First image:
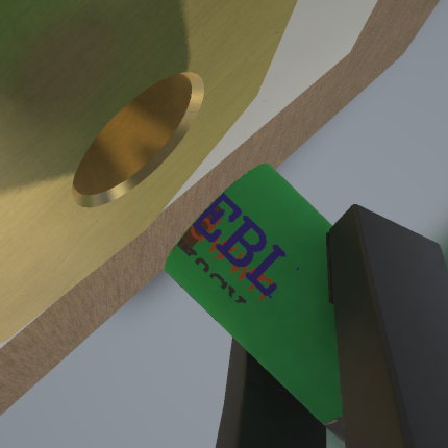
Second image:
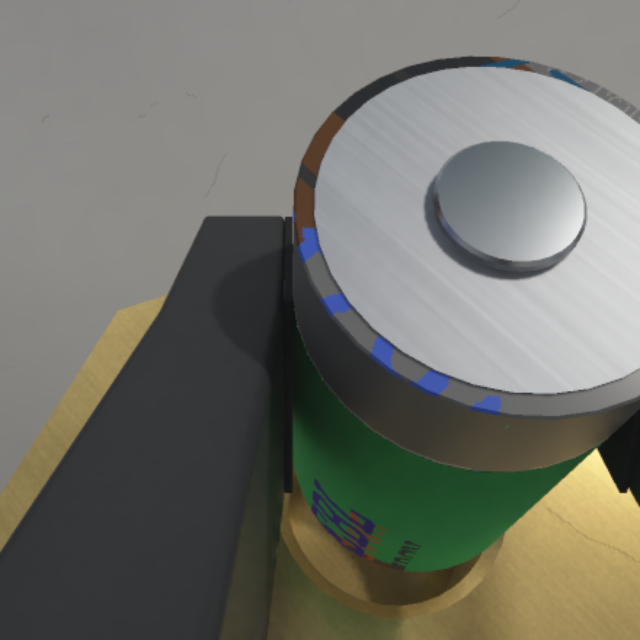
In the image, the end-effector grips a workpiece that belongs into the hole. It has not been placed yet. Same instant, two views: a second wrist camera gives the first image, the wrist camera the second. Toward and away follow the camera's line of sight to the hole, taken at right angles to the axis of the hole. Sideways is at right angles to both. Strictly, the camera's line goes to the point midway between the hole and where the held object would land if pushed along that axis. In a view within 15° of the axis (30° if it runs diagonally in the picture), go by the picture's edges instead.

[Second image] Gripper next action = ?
It's lined up and straight, so guide it straight in.
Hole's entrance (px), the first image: [141, 143]
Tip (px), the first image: [217, 217]
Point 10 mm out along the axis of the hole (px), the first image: [174, 175]
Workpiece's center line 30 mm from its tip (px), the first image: [313, 311]
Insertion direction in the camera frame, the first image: [-0.72, -0.70, 0.00]
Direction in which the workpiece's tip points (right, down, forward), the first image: [-0.72, -0.70, -0.01]
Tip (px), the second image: [408, 445]
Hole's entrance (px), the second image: [390, 487]
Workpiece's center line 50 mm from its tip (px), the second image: [478, 276]
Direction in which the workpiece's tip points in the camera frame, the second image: [0.00, 0.56, 0.83]
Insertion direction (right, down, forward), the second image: [0.00, 0.55, 0.83]
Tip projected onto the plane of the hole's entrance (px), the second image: [390, 487]
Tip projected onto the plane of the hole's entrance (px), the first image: [141, 143]
